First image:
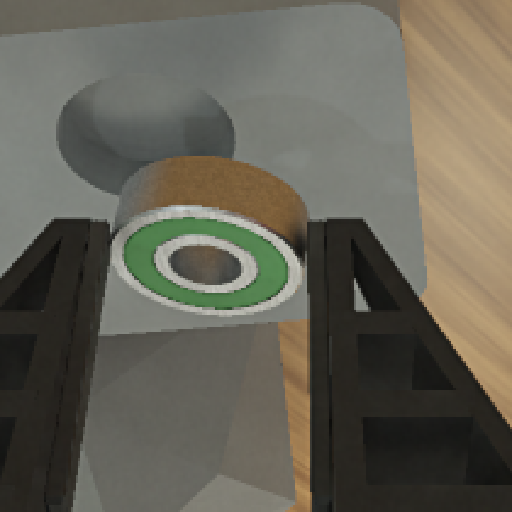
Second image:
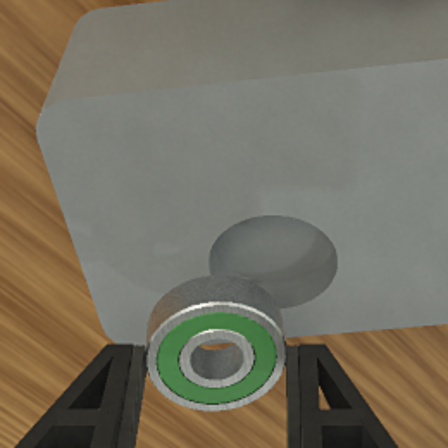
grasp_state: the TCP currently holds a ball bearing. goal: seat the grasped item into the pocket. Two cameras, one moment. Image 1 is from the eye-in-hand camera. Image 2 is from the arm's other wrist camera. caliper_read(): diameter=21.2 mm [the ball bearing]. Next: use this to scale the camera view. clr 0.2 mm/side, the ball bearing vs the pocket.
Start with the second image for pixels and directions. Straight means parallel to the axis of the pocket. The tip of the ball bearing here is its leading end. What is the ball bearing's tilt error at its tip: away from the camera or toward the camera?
The tip is off by 7.7° away from the camera.
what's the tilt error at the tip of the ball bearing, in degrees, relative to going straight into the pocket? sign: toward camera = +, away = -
-7.7°
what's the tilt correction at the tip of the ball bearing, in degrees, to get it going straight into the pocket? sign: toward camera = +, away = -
+7.7°
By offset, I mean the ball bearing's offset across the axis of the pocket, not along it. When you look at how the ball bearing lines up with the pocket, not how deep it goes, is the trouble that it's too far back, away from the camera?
Yes
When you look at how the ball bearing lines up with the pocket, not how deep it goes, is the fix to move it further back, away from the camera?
No
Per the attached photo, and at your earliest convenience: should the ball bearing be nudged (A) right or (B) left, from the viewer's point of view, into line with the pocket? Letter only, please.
A
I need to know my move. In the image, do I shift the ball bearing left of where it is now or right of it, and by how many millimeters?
Right of it, 9 mm
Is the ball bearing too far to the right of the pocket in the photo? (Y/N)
N
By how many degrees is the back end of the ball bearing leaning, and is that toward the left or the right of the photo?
5.2°, toward the right.
